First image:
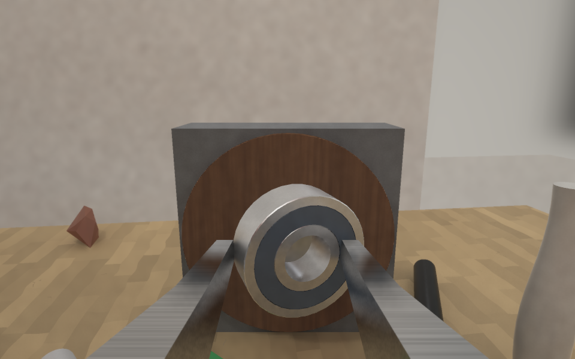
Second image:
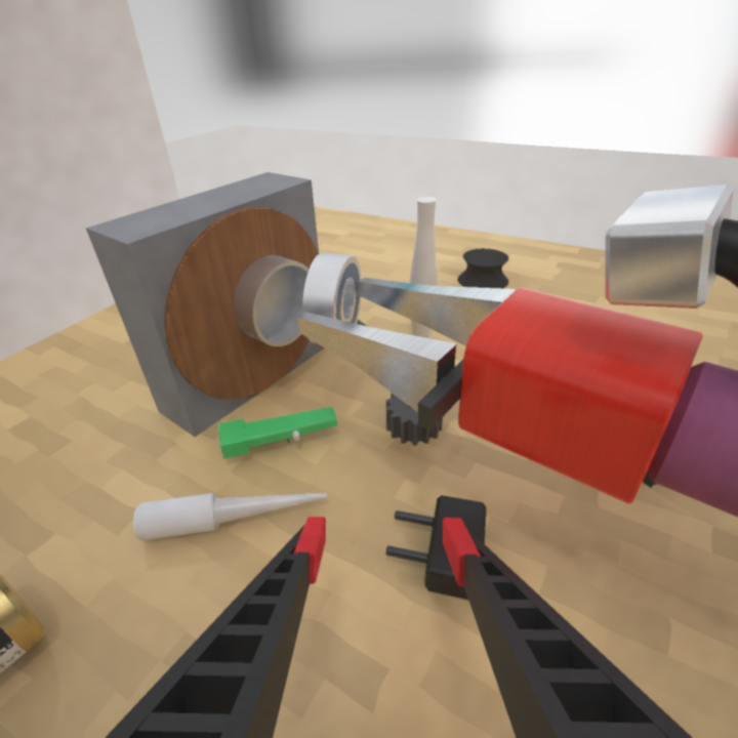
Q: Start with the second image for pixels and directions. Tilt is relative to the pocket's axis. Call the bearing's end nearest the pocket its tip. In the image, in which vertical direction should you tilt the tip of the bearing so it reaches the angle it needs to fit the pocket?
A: Up
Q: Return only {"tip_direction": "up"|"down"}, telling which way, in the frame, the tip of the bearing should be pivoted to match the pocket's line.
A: {"tip_direction": "up"}
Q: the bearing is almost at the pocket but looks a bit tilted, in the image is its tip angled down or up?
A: its tip is angled down.
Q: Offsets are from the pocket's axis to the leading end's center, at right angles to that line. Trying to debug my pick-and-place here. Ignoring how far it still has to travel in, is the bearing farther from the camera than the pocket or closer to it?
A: Closer
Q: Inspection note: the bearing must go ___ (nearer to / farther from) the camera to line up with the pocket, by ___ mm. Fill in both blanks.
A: Farther from, 18.4 mm
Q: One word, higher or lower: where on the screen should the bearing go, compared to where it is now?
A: lower
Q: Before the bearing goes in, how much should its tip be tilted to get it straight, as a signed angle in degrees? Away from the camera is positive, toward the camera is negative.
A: +18°
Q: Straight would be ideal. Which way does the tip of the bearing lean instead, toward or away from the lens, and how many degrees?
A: Toward the lens, 18°
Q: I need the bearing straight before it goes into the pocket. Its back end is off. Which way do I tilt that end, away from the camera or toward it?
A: Toward the camera.
